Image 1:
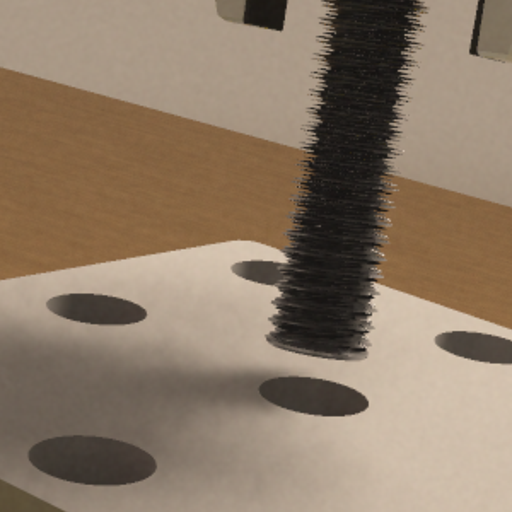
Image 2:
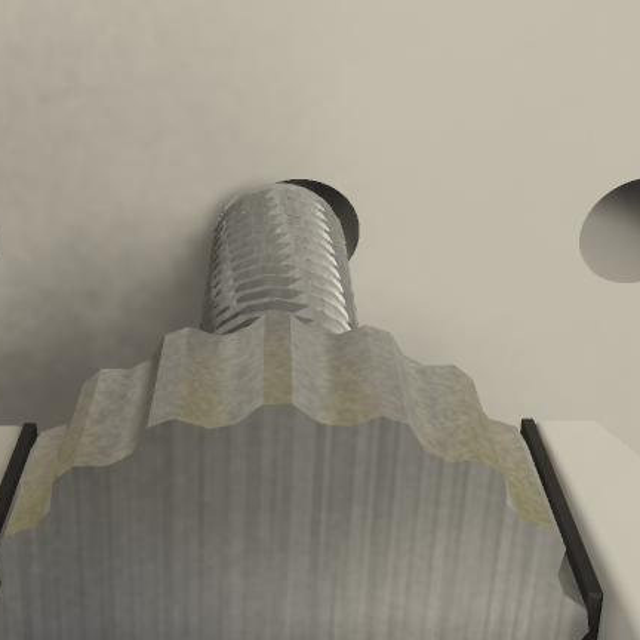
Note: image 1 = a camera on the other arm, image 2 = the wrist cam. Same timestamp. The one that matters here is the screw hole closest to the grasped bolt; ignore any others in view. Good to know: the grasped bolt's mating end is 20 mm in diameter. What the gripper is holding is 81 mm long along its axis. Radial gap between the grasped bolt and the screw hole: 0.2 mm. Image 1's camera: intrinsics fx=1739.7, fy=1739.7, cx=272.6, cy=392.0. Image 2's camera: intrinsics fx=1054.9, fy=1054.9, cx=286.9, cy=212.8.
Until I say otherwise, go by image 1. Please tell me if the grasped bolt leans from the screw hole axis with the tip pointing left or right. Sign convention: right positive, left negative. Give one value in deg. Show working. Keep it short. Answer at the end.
Tip at (316, 350)
50 mm back along its center line: (362, 77)
If it were straight, that would be at (356, 80)
The difference has a component of 5.6 px right
At about 5.65 px/mm, that's 5.6 / 5.65 = 1.0 mm
Its back end leans asin(1.0 / 50) = 1° that way, so its tip points left
Final answer: -1

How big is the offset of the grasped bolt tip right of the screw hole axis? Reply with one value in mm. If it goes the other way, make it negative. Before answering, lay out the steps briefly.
Tip at (316, 350), screw hole at (313, 396)
Gap along the axis ≈ 7.2 mm
Pushed straight in, it lands at (311, 386)
Its miss has a component of 3.7 px left
Scale that way ≈ 5.43 px/mm
Offset = 3.7 / 5.43 = 0.7 mm
Final answer: -0.7

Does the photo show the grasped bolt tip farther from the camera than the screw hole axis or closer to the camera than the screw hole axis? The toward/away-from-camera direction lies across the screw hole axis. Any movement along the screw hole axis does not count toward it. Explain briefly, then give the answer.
Image 1: tip at (316, 350), screw hole at (313, 396)
Image 2: tip at (278, 241), screw hole at (295, 235)
Let g be the gap along the axis, d the offset away from image 1's camera, and s the offset to the right in image 1
s ≈ -0.7 mm
In image 1 it looks 8.4 mm out along the axis: 0.94 g + 0.33 d = 8.4
In image 2 it looks 0.4 mm out along the axis: 0.54 g - 0.76 d - 0.35 s = 0.4
Solving: g = 7.2 mm, d = 4.9 mm
Final answer: Farther

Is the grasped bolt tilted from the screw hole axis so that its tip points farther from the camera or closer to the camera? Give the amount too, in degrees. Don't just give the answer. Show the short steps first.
If it were straight, the grasped bolt would be seen about 72° from end-on
It's seen about 82° from end-on
Its back end leans 82 - 72 = 10° farther from the camera, so its tip points closer to the camera
Final answer: 10 deg closer
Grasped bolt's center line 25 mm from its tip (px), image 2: (278, 321)
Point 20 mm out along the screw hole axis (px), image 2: (308, 311)
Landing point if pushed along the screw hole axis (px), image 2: (274, 216)

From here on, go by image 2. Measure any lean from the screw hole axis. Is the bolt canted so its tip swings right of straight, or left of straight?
Right

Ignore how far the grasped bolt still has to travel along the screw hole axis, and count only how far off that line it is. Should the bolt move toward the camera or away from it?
away

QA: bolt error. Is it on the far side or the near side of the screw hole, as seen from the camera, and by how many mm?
Near side, 4.1 mm
